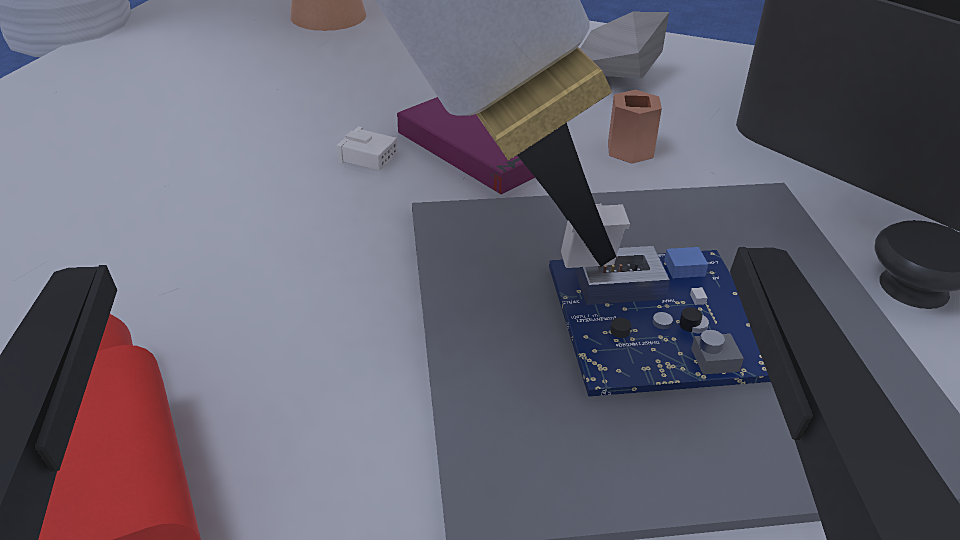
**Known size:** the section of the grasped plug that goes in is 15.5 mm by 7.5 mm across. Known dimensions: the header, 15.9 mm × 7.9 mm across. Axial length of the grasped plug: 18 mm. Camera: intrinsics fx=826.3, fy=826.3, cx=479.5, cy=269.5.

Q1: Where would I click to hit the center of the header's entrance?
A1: (622, 263)
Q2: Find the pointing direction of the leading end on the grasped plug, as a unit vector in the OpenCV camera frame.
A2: [-0.07, 0.65, 0.76]
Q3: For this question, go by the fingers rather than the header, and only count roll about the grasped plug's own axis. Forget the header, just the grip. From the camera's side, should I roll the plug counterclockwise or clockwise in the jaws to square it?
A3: counterclockwise
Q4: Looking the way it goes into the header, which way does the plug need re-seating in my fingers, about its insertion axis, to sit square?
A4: Counterclockwise
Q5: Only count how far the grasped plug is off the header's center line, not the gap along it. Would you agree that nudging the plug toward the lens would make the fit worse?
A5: Yes
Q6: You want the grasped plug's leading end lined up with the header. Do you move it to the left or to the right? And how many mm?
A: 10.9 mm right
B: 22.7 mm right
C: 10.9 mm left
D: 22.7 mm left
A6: A
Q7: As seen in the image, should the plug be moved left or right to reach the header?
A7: Right
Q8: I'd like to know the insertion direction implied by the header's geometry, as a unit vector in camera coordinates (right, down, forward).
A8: [-0.02, 0.78, 0.62]
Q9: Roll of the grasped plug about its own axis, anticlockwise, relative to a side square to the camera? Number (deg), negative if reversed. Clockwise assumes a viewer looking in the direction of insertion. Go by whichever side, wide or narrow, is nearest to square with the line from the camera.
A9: 24
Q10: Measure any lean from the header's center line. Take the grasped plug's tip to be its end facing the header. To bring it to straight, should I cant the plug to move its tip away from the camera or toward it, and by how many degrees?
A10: Tip toward the camera, 10°
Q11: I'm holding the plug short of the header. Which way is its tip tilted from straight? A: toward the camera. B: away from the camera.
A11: B
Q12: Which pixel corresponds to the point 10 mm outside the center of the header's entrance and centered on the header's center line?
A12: (626, 237)
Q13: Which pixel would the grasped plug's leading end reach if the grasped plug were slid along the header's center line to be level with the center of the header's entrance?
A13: (586, 265)
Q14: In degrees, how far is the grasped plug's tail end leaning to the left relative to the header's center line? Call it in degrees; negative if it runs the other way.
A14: -5
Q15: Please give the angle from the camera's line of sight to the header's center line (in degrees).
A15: 53
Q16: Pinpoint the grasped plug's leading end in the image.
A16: (587, 257)
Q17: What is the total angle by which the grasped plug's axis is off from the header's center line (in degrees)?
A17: 11
